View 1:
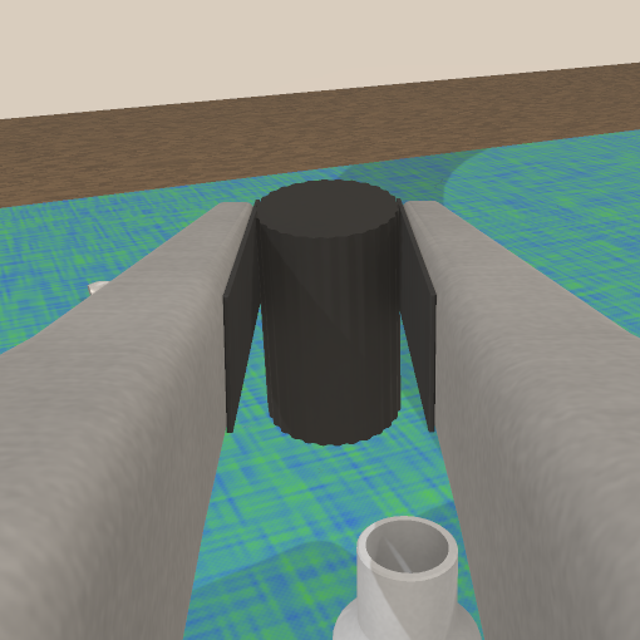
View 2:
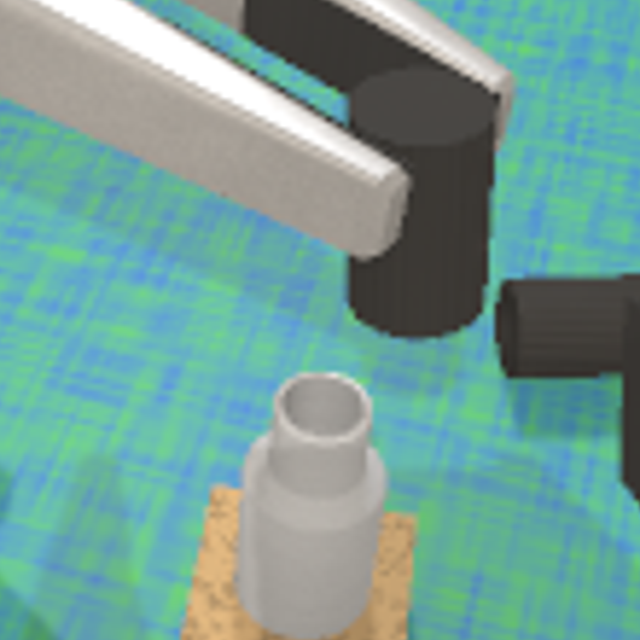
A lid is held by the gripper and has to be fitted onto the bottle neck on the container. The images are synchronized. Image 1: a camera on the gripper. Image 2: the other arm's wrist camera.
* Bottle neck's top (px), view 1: (407, 545)
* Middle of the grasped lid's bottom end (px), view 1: (334, 403)
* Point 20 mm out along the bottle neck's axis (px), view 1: (407, 416)
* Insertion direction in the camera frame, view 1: [0.02, 0.97, 0.23]
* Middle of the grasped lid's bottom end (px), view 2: (415, 296)
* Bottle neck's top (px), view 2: (323, 405)
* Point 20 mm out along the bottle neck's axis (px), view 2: (335, 303)
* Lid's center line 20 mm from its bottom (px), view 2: (419, 174)
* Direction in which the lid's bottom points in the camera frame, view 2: [0.06, 0.81, 0.58]
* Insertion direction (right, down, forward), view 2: [-0.02, 0.75, 0.66]
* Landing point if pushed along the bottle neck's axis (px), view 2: (400, 390)
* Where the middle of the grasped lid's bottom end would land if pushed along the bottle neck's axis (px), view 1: (336, 518)

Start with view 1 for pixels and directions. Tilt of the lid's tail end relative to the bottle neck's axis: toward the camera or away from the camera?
Toward

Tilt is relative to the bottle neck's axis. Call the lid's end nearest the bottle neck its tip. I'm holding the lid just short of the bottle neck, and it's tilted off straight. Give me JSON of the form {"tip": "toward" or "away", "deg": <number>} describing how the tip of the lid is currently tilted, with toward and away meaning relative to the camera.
{"tip": "away", "deg": 7.3}

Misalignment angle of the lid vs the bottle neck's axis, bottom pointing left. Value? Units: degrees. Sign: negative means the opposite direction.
-0.8

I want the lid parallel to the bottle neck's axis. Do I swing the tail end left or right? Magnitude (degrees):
Right, 0.8°

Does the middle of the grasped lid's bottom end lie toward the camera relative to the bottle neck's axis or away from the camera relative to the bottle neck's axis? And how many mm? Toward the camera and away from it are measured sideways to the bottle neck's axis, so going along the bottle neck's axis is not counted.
Away, 6.0 mm

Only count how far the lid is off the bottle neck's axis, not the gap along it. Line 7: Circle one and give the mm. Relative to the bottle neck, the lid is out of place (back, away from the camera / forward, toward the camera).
Back, away from the camera, 6.0 mm

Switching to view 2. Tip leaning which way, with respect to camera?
Toward the camera.

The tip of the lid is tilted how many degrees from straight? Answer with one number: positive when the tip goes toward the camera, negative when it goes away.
+4.6°

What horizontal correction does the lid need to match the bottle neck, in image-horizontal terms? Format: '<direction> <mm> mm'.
left 10.5 mm

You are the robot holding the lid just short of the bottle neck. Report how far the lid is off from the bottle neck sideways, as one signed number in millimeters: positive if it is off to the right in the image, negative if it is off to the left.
+10.5 mm
